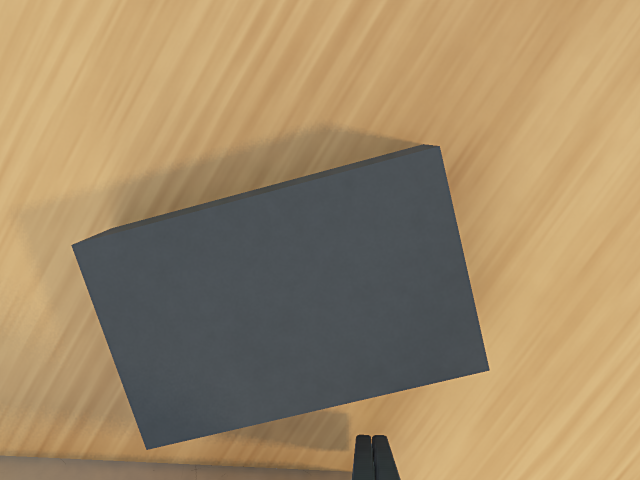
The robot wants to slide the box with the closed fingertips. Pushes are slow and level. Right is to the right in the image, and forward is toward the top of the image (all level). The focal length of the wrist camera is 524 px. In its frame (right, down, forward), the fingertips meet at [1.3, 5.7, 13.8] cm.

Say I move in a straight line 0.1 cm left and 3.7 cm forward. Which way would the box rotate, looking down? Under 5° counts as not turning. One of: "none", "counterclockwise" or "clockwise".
counterclockwise

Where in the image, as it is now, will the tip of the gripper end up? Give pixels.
[370, 323]

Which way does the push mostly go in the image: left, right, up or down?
up

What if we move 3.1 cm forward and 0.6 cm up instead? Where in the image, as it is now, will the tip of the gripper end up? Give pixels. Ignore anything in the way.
[375, 352]

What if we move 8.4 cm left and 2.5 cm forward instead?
[47, 363]
